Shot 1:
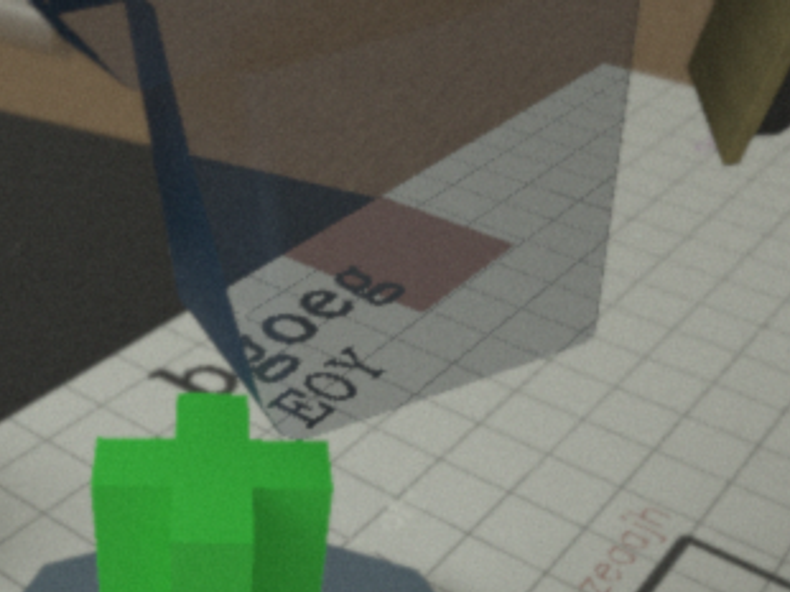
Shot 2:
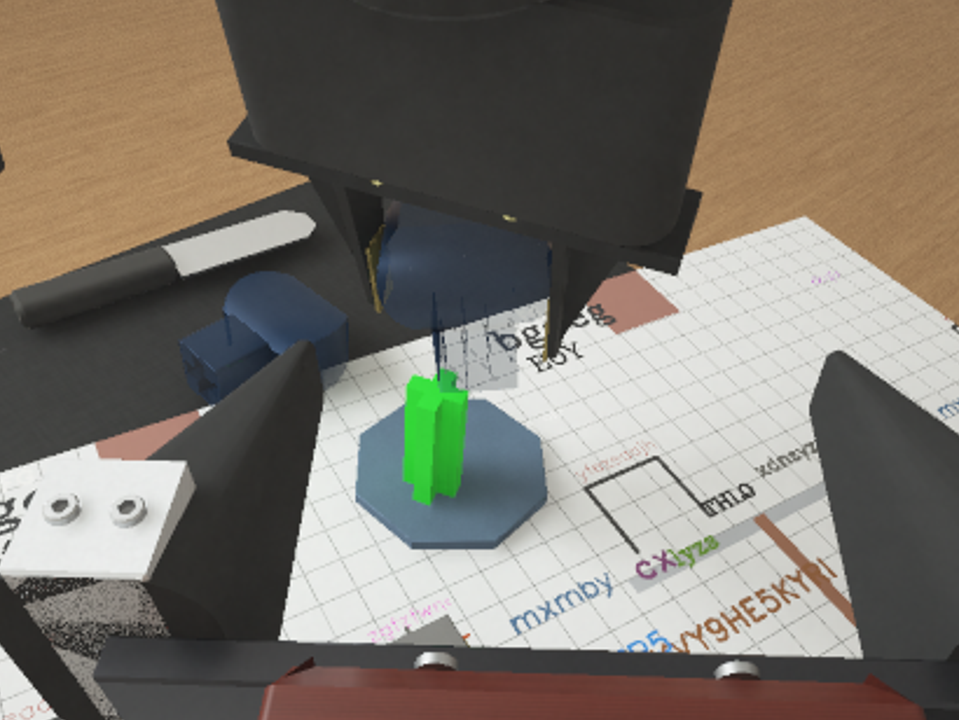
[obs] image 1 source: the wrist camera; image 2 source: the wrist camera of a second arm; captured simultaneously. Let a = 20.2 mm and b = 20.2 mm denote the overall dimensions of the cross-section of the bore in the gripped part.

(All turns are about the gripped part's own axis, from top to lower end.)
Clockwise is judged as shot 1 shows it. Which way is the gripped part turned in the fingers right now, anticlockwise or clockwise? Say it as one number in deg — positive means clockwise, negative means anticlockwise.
-20
